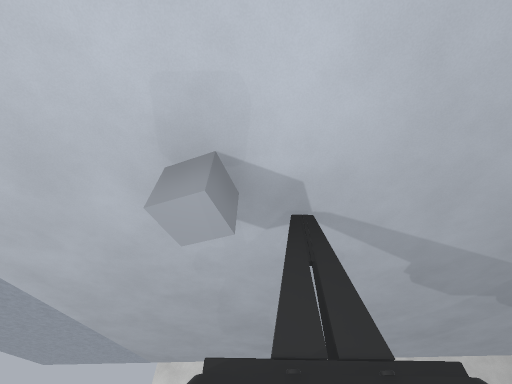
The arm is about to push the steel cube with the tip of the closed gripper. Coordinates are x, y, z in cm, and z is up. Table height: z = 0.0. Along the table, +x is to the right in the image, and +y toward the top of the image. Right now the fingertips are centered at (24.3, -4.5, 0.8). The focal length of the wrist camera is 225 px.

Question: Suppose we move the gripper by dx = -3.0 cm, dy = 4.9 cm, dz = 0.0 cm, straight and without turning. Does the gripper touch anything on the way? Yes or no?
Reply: No
